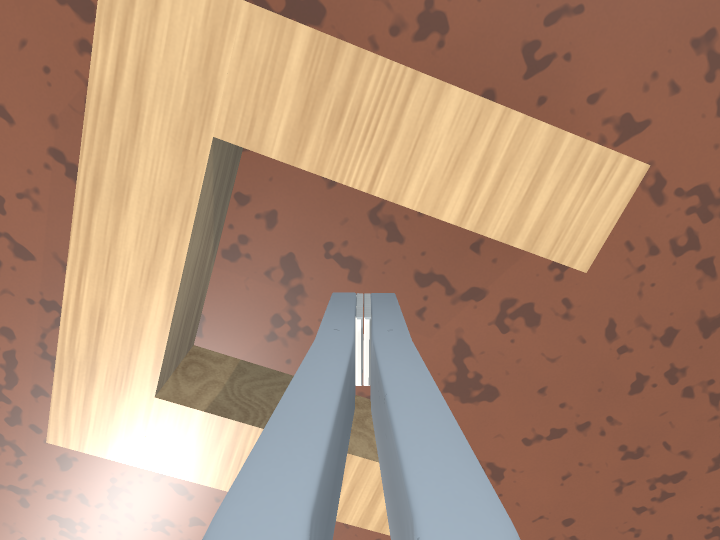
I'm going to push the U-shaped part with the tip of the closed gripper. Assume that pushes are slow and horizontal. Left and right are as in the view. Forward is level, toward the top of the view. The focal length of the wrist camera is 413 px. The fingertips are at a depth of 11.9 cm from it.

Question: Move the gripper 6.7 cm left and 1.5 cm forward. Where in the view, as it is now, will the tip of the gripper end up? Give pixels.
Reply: (122, 276)

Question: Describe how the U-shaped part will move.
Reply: It slides along with almost no turn.
